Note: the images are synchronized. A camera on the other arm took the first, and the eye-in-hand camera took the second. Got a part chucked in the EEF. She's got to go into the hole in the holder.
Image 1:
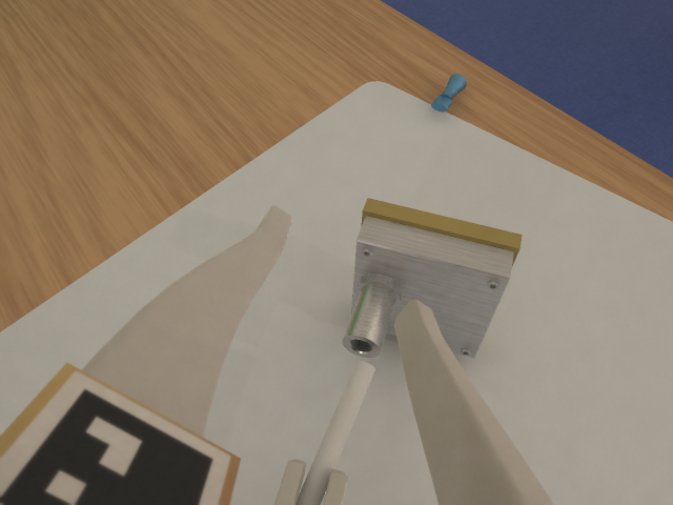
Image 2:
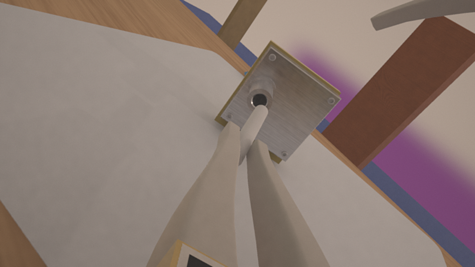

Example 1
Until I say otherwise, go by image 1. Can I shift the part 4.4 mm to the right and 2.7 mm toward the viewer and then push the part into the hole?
Not yet. That move goes the wrong way. Swing the part's tail end 5° to the right and 9° toward the viewer, pivoting on its tip. Move the part 4.4 mm to the left and 2.7 mm toward the viewer. Then push it straight in.
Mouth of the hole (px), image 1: (361, 346)
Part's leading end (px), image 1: (365, 365)
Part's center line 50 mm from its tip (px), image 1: (318, 479)
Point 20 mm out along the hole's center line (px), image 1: (347, 387)
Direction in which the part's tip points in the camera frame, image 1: [0.40, -0.79, 0.46]
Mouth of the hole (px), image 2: (259, 101)
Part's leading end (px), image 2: (261, 111)
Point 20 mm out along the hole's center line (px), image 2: (257, 110)
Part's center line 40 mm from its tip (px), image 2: (245, 138)
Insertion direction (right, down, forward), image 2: [0.12, -0.37, 0.92]
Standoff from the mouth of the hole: 6.4 mm
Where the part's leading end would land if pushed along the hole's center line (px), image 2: (261, 108)
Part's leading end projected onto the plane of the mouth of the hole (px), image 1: (369, 353)
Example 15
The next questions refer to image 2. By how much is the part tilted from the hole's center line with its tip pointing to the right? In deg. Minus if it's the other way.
9
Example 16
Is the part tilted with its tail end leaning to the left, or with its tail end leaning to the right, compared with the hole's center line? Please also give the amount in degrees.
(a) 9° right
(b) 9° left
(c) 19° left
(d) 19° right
b
